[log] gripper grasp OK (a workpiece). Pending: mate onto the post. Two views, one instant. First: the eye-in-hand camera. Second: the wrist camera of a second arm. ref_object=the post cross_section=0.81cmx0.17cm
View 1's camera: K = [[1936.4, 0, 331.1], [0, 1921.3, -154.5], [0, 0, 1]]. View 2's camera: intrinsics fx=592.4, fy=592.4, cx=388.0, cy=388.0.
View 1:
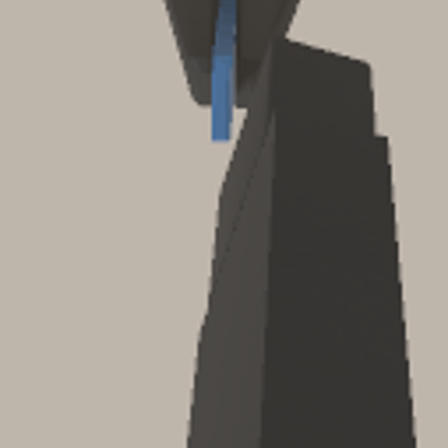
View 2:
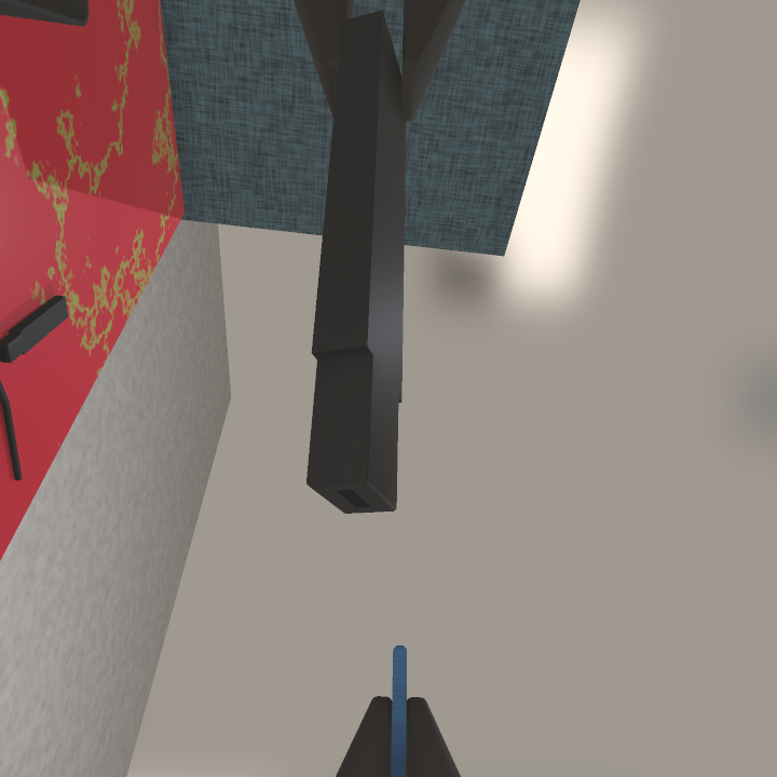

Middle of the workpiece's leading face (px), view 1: (294, 130)
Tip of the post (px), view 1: (221, 100)
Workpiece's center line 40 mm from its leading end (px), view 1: (288, 408)
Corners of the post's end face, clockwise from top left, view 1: (217, 61), (227, 62), (225, 138), (215, 138)
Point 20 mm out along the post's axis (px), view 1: (209, 200)
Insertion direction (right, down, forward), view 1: [-0.01, -0.26, 0.96]
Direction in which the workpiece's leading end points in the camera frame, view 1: [-0.01, -0.26, 0.96]
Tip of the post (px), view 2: (399, 647)
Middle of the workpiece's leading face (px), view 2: (354, 499)
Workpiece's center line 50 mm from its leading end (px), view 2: (368, 214)
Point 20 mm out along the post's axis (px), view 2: (401, 495)
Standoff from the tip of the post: 1.78 cm
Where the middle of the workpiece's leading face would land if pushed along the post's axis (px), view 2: (346, 643)
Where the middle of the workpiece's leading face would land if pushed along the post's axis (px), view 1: (296, 48)
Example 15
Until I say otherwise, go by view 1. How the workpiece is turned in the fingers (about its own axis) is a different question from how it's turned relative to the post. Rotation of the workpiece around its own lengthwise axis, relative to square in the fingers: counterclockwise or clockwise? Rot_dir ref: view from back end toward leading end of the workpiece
Clockwise
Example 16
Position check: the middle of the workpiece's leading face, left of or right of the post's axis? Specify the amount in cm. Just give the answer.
Right, 0.62 cm
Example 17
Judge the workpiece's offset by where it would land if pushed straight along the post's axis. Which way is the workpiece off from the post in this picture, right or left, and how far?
Right, 6.2 mm
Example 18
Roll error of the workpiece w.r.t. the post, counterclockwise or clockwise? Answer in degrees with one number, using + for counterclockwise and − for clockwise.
-16
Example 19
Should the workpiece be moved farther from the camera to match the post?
Yes
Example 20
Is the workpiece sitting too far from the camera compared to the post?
No
